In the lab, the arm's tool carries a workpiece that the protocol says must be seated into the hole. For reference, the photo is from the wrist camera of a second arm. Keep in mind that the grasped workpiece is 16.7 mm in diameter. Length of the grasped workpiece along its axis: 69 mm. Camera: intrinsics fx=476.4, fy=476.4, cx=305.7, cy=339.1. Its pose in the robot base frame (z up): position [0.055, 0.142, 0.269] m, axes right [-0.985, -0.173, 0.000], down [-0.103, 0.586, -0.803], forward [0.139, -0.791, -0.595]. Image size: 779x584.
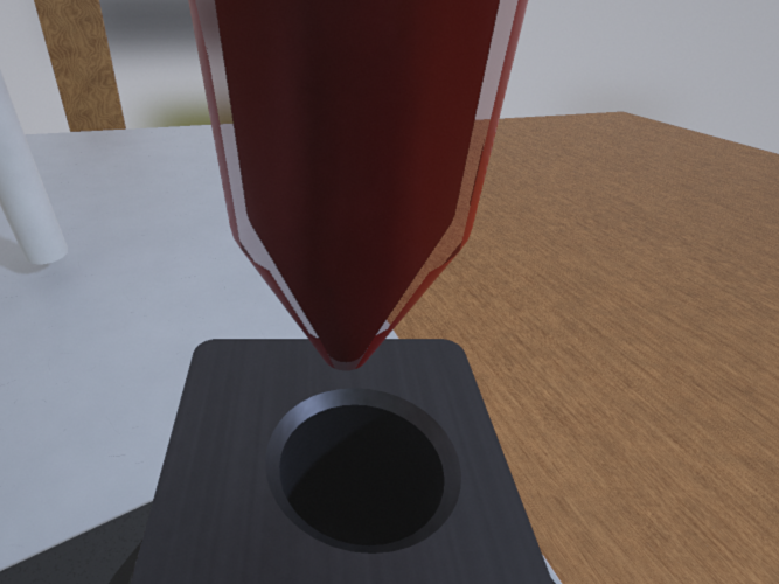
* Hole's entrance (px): (361, 458)
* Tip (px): (345, 353)
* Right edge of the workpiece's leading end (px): (367, 355)
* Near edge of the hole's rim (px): (355, 537)
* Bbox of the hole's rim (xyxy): [279, 397, 446, 537]
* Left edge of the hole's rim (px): (280, 447)
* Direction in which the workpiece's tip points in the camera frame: [0.04, 0.69, 0.72]

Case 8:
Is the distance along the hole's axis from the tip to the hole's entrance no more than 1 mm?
No
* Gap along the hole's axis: 17.0 mm
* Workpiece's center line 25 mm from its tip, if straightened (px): (367, 36)
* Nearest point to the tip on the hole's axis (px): (375, 348)
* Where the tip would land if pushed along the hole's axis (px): (337, 463)

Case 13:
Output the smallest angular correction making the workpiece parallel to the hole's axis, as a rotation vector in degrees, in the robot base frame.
[6, -1, 0]

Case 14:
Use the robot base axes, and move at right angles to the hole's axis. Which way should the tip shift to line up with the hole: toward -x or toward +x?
-x

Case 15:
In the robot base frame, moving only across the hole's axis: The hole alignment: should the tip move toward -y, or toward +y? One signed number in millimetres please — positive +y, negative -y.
-1.2

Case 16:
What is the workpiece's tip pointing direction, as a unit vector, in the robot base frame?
[-0.01, -0.18, -0.98]

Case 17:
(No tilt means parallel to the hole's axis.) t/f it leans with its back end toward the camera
true

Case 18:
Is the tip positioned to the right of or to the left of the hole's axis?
Left

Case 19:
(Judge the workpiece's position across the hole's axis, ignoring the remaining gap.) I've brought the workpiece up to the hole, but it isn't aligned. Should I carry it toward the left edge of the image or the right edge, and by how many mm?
The right edge, 2.7 mm

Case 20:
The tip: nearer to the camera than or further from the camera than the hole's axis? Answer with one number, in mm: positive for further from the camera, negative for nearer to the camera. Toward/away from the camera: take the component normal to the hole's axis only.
-1.1

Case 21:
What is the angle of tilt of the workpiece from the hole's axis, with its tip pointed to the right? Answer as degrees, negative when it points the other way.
+1

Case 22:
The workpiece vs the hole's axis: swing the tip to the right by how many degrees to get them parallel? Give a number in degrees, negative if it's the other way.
-1
